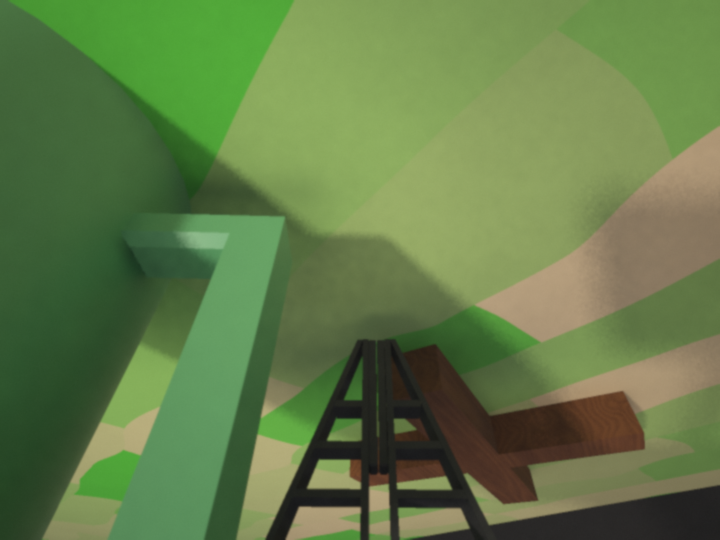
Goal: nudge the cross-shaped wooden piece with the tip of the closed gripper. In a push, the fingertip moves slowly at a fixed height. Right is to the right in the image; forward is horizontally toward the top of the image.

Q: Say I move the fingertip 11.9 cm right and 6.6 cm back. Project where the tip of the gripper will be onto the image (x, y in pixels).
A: (650, 434)

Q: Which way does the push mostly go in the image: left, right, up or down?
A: right

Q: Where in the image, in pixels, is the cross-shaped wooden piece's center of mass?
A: (478, 445)

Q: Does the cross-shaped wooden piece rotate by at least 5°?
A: Yes

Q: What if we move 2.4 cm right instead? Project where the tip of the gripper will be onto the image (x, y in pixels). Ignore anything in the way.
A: (457, 346)

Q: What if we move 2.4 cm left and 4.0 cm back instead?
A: (309, 401)
